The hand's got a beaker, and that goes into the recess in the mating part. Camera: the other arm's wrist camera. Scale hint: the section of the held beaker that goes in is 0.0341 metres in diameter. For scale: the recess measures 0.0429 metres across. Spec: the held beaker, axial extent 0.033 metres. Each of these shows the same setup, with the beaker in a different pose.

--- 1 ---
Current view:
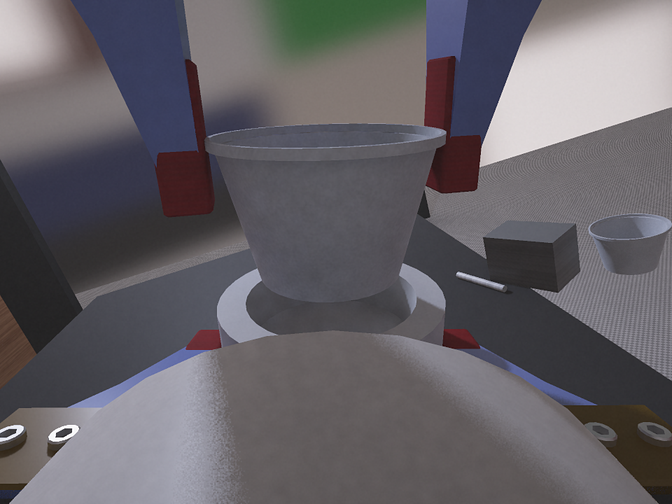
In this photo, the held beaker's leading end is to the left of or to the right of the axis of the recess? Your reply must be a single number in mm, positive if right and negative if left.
0.0
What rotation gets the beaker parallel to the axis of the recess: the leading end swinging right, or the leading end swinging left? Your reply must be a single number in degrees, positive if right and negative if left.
0.0
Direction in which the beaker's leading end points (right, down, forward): [0.03, 0.93, 0.37]
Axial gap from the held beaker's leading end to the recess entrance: 6.9 mm

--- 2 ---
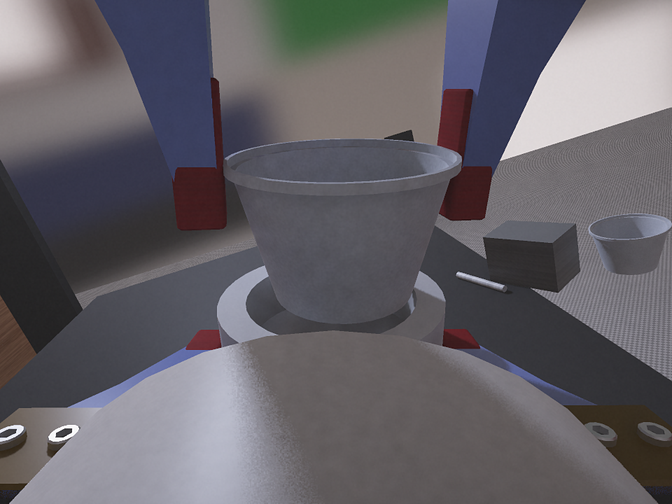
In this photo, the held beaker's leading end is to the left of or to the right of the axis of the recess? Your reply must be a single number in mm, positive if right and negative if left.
3.1
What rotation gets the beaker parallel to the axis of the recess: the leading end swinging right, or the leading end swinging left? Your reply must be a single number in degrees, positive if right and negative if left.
0.3
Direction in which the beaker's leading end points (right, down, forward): [0.02, 0.92, 0.40]
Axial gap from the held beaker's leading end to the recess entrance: 2.1 mm
